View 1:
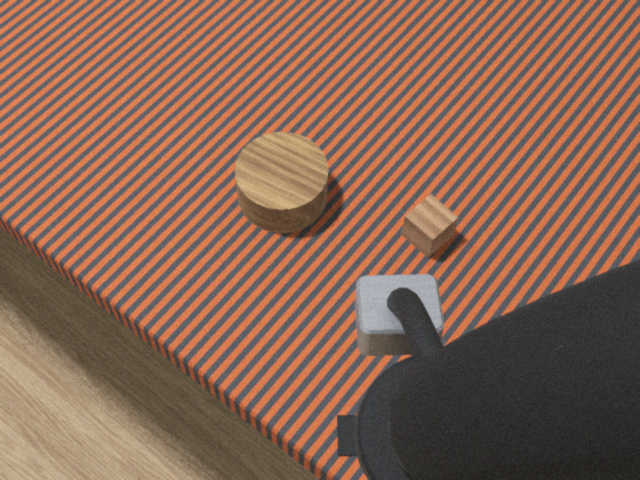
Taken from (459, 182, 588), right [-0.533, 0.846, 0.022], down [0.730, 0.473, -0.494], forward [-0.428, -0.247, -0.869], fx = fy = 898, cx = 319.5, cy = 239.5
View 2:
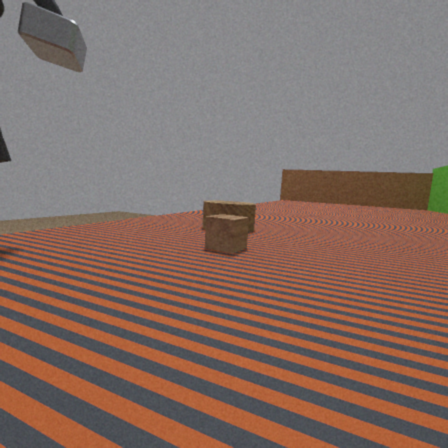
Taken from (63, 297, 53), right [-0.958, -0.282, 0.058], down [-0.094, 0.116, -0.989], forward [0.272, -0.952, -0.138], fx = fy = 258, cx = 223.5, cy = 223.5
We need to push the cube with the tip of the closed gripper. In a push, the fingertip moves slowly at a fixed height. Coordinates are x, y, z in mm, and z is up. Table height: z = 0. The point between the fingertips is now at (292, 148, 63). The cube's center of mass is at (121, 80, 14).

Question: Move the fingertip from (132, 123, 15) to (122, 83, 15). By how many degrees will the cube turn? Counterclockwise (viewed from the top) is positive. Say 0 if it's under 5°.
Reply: 0
